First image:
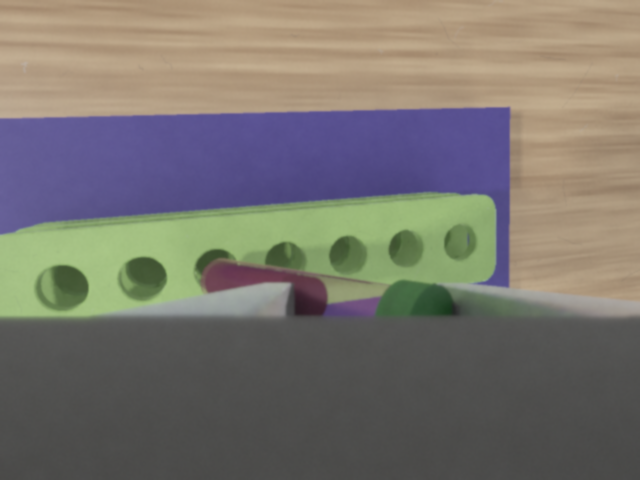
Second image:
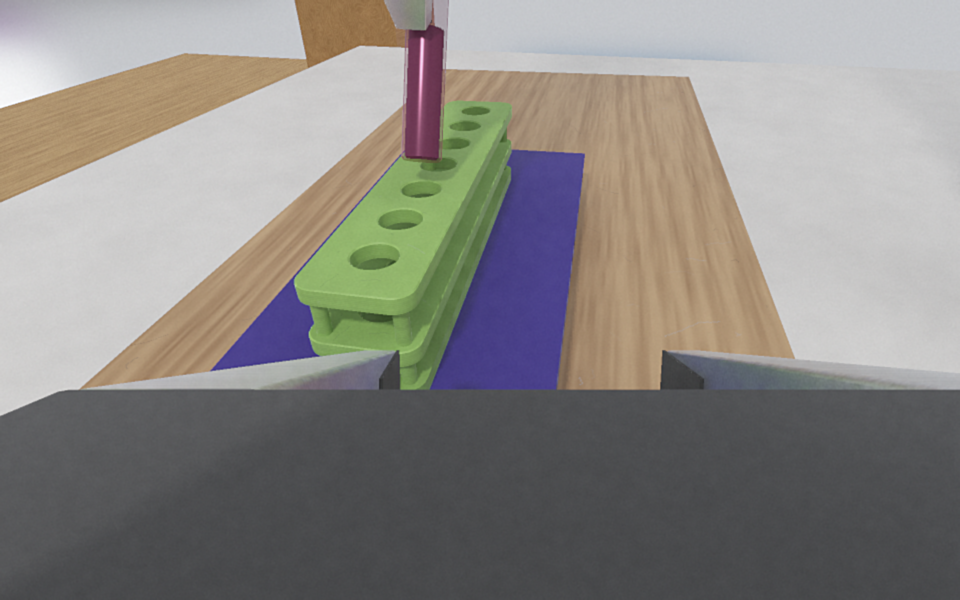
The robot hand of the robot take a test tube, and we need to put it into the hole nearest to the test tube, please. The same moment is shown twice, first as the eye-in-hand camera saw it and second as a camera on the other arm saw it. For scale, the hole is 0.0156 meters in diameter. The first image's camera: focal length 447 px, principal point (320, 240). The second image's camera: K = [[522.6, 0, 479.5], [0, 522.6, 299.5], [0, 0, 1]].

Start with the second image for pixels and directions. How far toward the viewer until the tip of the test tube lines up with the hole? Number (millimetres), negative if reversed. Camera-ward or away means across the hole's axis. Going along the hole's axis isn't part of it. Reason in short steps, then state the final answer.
Tip at (421, 160), hole at (421, 188)
Gap along the axis ≈ 11.2 mm
Pushed straight in, it lands at (424, 188)
Its miss has a component of 0.6 px toward the viewer
Scale that way ≈ 1.09 px/mm
Offset = 0.6 / 1.09 = 0.6 mm
=> -0.6
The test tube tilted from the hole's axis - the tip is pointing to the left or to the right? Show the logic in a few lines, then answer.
Tip at (421, 160)
30 mm back along its center line: (424, 76)
If it were straight, that would be at (413, 75)
The difference has a component of 11.4 px to the right
At about 2.86 px/mm, that's 11.4 / 2.86 = 4.0 mm
Its rear end leans asin(4.0 / 30) = 8° that way, so its tip points to the left
=> Left
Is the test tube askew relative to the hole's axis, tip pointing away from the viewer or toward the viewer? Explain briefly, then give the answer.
If it were straight, the test tube would be seen about 69° from end-on
It's seen about 95° from end-on
Its rear end leans 95 - 69 = 26° away from the viewer, so its tip points toward the viewer
=> Toward
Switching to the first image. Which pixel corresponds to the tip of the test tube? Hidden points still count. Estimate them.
(219, 280)
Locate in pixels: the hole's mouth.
(217, 270)
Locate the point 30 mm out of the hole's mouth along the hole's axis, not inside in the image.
(223, 290)
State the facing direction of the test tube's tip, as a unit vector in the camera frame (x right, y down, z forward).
[-0.69, -0.05, 0.73]
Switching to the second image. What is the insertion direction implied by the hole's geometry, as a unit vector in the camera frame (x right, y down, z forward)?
[0.02, 0.80, 0.59]
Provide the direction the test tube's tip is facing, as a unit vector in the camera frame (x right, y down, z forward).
[-0.06, 0.98, 0.17]
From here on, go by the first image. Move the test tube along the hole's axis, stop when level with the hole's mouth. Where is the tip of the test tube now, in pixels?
(217, 273)
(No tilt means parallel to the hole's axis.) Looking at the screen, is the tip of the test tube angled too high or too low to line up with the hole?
Too low
